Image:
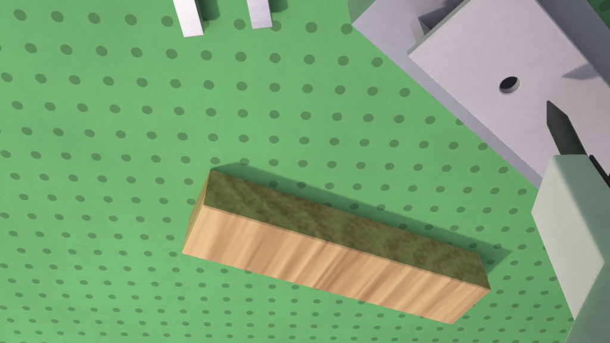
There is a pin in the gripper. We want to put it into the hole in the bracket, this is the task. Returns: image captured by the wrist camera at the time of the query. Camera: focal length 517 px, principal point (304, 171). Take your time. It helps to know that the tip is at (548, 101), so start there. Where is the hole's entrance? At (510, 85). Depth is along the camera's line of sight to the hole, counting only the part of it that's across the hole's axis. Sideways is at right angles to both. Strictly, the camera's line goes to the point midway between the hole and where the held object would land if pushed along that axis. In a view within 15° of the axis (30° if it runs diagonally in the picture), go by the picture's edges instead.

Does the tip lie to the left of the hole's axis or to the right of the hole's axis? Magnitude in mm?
right, 5.9 mm
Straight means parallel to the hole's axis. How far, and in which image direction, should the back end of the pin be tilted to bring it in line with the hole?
5° to the right
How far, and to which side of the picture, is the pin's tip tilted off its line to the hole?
5° to the right
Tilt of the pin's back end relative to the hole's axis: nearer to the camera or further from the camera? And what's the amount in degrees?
further, 3°
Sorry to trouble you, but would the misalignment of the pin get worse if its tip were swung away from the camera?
No
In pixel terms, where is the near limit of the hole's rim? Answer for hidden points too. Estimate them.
(505, 79)
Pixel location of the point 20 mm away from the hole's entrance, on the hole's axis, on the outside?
(535, 128)
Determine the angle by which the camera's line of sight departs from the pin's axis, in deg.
45°
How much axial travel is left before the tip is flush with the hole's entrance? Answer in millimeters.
8.6 mm
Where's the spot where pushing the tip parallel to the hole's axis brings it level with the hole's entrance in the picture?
(536, 84)
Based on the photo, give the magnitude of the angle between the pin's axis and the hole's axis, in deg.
6°
